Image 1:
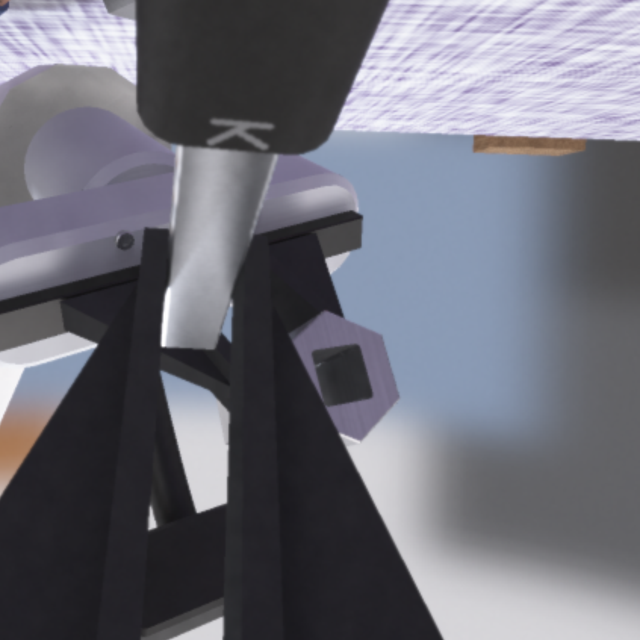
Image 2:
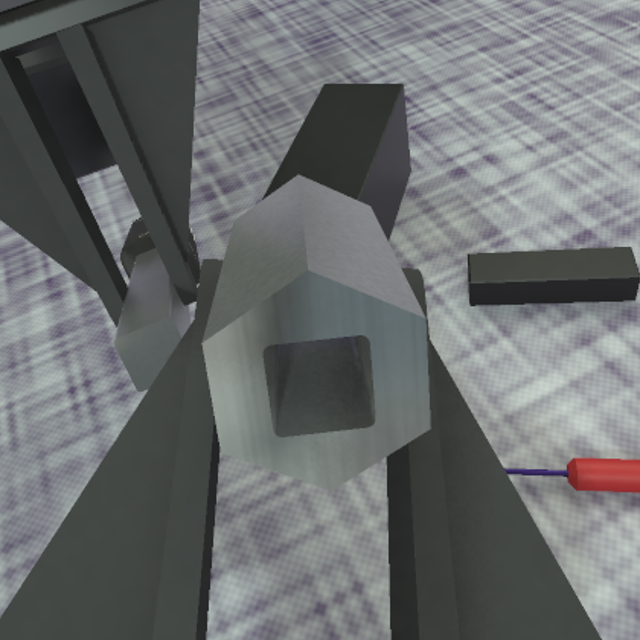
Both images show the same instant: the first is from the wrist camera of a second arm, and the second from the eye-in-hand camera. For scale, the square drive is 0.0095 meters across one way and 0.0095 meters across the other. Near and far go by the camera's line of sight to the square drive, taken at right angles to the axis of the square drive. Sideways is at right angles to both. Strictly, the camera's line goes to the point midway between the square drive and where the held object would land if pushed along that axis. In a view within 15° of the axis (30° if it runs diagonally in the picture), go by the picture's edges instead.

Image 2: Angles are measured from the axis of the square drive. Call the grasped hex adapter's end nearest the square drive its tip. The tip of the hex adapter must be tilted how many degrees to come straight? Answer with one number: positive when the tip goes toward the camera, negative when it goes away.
-4°
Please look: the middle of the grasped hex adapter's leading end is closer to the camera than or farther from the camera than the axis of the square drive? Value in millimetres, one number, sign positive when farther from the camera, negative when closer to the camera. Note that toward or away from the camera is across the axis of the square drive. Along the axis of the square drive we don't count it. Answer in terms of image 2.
-9.6
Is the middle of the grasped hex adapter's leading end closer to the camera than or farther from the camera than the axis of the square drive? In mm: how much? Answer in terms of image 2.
Closer, 9.6 mm
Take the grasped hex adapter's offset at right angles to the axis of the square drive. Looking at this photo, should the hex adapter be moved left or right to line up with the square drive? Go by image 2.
It should be moved left.
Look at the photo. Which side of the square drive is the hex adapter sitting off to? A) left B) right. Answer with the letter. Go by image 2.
B
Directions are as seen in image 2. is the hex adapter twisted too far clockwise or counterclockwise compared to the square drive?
clockwise
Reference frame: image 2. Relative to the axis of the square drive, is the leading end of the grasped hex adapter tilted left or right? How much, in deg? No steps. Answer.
Right, 11°
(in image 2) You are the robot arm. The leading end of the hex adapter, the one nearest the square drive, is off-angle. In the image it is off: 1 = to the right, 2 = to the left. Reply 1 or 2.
1
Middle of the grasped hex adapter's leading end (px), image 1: (342, 374)
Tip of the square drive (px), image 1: (189, 321)
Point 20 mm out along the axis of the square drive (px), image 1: (183, 355)
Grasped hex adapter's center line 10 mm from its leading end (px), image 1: (318, 384)
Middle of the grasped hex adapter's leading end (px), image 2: (306, 250)
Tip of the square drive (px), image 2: (154, 354)
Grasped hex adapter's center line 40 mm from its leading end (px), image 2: (320, 381)
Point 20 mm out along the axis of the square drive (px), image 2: (150, 408)
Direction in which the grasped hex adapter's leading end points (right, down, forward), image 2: [-0.07, -0.33, 0.94]
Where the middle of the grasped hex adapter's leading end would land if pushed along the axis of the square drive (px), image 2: (302, 246)
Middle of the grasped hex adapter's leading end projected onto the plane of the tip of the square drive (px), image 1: (347, 369)
